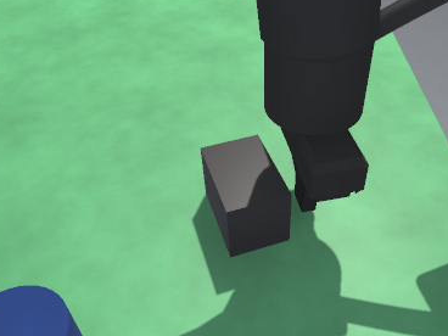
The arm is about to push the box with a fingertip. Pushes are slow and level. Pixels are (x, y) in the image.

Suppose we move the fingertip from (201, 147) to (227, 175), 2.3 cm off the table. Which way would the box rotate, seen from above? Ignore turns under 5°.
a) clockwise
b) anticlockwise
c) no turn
c
